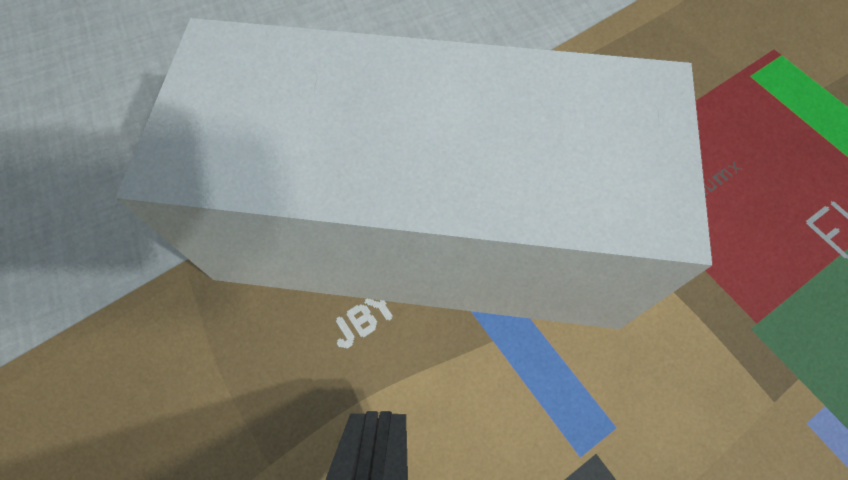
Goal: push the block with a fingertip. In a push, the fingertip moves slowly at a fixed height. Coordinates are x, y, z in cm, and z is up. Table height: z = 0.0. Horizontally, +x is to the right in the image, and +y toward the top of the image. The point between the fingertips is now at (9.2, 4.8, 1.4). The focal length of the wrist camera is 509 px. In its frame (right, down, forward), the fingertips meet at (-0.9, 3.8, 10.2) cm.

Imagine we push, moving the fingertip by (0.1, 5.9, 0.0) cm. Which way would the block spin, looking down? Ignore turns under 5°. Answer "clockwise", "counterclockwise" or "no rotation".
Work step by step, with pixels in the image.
The push goes from (380, 429) to (393, 174).
In the image, it goes mostly up.
The center of mass is at (421, 185). Projected to the push's height, it's at (421, 202).
The push's line passes left of the center of mass.
Pushing up, left of the center of mass, turns it clockwise.
Answer: clockwise

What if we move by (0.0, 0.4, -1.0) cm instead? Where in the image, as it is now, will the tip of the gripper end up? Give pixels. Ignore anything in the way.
(384, 411)
